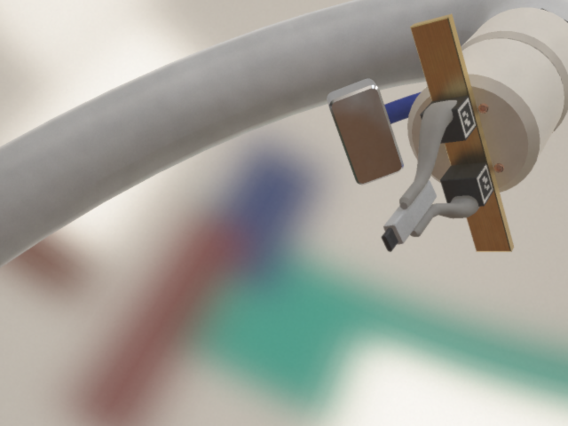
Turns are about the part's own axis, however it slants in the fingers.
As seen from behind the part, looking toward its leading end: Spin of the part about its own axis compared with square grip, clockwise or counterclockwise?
Clockwise
